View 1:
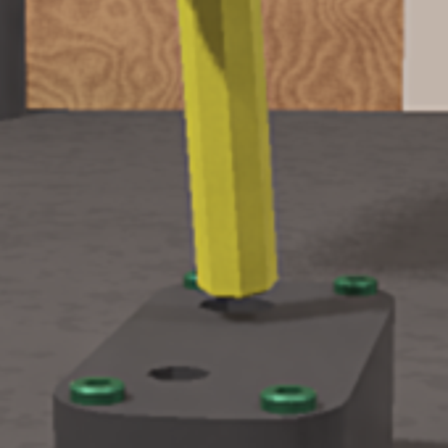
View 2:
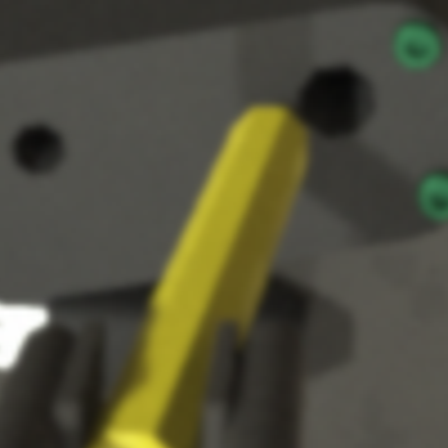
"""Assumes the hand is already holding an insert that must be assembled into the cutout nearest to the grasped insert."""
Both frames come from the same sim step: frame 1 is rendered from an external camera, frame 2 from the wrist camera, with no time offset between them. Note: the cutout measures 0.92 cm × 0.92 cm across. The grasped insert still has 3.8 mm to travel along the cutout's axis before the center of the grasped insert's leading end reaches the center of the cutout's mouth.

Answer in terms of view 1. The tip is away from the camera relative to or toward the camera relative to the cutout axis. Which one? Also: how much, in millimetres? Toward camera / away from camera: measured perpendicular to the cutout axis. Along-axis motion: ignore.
Toward, 8.2 mm
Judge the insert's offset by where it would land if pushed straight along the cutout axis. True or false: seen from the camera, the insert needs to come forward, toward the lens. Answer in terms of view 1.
False
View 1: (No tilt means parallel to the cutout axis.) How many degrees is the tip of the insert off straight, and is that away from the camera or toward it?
9°, away from the camera
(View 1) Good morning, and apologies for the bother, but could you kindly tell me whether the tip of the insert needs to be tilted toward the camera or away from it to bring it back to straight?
Toward
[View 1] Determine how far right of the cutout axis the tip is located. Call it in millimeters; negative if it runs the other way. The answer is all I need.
0.2
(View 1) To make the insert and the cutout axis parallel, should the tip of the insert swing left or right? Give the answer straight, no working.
Left
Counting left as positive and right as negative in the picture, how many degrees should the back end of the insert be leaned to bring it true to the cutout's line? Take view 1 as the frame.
-4°
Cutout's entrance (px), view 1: (236, 304)
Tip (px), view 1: (238, 287)
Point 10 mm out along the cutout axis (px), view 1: (237, 225)
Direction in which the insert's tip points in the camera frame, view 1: [0.05, 0.96, 0.29]
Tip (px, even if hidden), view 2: (272, 140)
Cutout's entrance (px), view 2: (337, 101)
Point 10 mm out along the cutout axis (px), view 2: (337, 144)
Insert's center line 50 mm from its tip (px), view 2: (153, 430)
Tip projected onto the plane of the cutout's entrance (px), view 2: (273, 124)
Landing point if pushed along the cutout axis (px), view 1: (238, 318)
